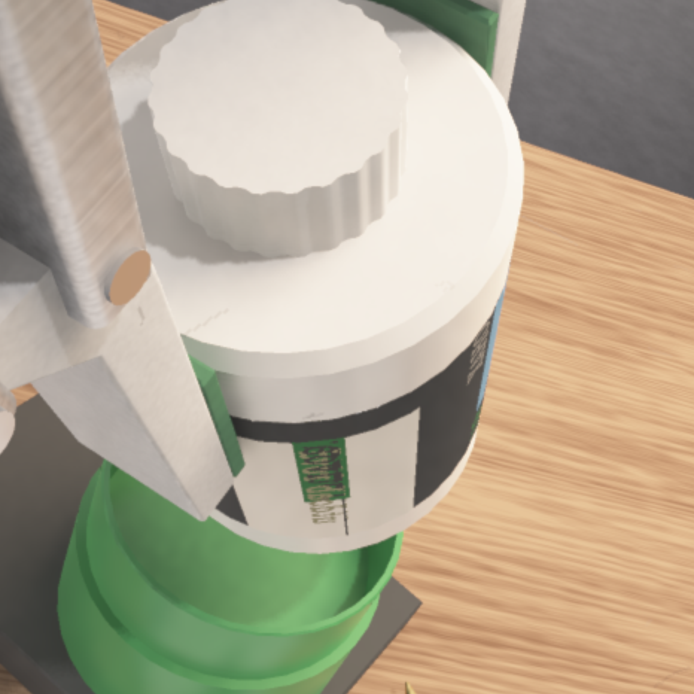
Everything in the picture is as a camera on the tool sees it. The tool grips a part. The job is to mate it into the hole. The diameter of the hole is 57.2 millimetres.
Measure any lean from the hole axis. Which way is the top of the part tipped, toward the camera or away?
toward
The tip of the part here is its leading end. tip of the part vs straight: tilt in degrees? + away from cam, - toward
+22°
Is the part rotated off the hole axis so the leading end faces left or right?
right
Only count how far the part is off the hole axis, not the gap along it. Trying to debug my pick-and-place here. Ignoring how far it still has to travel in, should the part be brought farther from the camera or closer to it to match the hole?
Farther
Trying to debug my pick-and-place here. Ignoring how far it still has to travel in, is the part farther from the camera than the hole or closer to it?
Closer
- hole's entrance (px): (259, 493)
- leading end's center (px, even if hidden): (321, 403)
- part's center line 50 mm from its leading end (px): (300, 248)
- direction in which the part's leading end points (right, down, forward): [0.00, 0.42, 0.91]
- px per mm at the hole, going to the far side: 4.1
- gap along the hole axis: 31.3 mm
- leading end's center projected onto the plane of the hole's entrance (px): (272, 502)
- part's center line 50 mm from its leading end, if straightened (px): (429, 187)
